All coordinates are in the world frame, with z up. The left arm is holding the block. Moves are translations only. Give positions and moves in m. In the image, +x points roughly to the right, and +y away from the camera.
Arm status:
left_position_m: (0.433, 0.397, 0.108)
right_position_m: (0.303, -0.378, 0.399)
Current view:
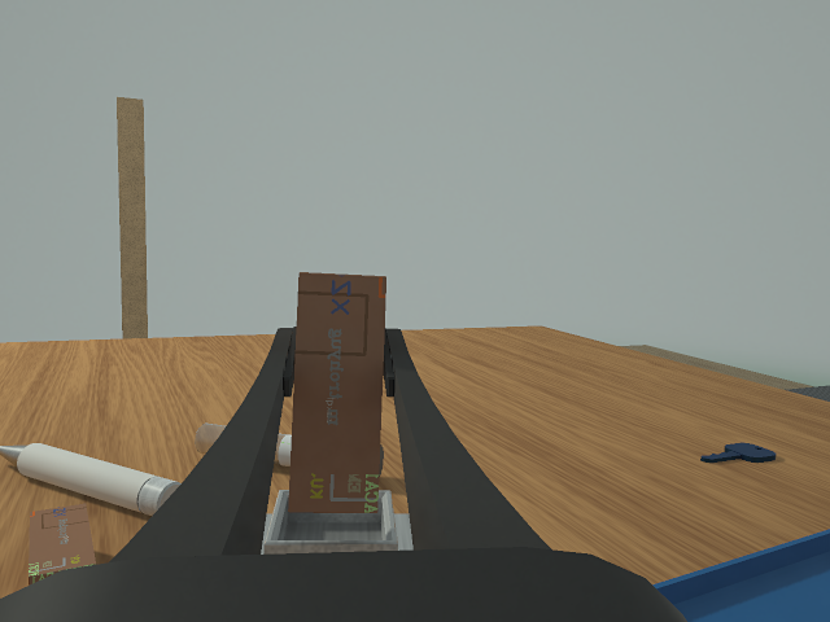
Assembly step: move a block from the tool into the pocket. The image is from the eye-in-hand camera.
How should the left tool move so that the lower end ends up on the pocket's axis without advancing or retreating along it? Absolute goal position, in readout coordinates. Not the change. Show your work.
Now at (0.433, 0.397, 0.108)
Move by (-0.002, 0.013, 0.000)
x: 0.433 - 0.002 = 0.431
y: 0.397 + 0.013 = 0.410
z: 0.108 + 0.000 = 0.108
=> (0.431, 0.410, 0.108)
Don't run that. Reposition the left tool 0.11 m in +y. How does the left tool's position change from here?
(0.000, 0.110, 0.000)
